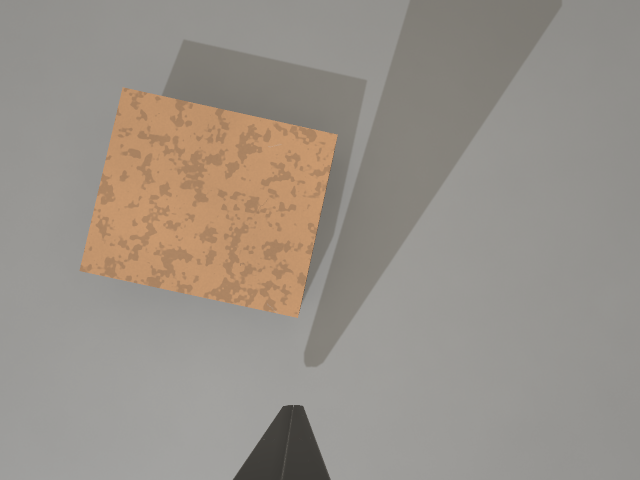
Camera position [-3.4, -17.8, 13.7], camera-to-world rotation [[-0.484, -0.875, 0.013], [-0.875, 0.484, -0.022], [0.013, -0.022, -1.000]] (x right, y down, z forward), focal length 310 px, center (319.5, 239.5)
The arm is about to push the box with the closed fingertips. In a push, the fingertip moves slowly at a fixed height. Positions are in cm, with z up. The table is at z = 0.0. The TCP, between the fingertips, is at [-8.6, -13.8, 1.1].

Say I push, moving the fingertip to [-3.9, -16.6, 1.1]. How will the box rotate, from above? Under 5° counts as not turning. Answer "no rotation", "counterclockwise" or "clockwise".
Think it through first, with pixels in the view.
The push goes from [293, 409] to [296, 273].
In the view, it goes mostly up.
The center of mass is at [219, 206].
The push's line passes right of the center of mass.
Pushing up, right of the center of mass, turns it counterclockwise.
Answer: counterclockwise

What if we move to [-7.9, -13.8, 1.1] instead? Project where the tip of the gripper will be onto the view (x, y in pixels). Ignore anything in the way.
[284, 394]

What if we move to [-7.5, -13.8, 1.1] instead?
[280, 386]
